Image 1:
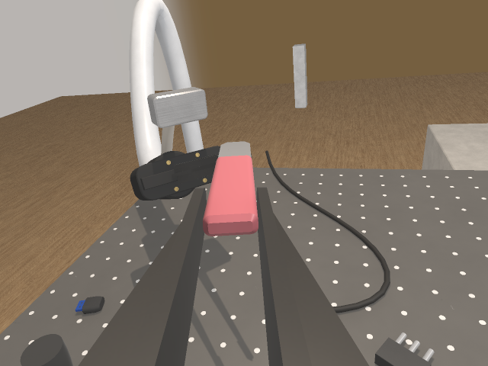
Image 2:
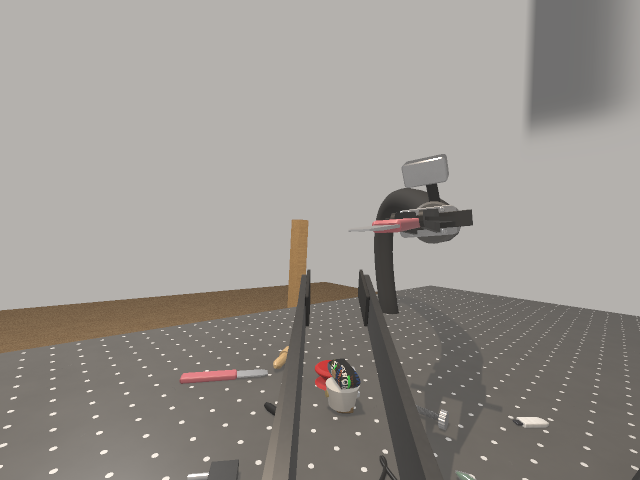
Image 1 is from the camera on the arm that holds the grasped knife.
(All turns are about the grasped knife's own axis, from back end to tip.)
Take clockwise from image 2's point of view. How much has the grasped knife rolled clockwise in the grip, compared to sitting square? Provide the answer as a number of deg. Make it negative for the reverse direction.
3

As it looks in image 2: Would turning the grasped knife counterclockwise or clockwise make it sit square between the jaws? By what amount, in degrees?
3° counterclockwise

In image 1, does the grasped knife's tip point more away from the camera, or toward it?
away
